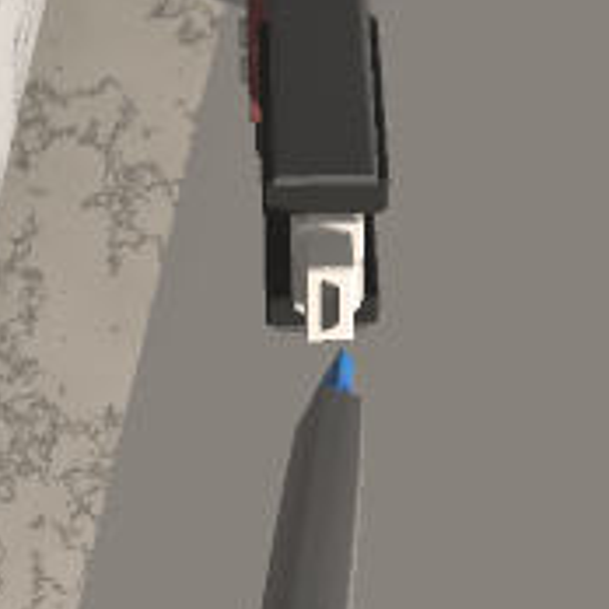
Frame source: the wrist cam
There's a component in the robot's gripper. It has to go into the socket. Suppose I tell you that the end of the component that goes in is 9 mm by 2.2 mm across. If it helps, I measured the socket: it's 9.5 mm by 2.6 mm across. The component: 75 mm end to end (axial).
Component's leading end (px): (334,375)
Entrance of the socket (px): (330,306)
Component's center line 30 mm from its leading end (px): (307,589)
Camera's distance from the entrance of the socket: 19.9 cm
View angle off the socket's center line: 44°
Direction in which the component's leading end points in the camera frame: [0.11, -0.81, 0.58]
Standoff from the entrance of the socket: 28 mm
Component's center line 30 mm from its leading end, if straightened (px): (347,589)
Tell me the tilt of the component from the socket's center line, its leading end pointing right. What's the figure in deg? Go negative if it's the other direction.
8
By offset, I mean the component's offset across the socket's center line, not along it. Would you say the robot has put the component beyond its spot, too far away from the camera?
No
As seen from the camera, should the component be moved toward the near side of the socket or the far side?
far
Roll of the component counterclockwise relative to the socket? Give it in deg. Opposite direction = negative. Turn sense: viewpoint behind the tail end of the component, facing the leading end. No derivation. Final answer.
-21
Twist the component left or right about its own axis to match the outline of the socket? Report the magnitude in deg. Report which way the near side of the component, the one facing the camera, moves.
Left, 21°
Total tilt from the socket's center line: 8°
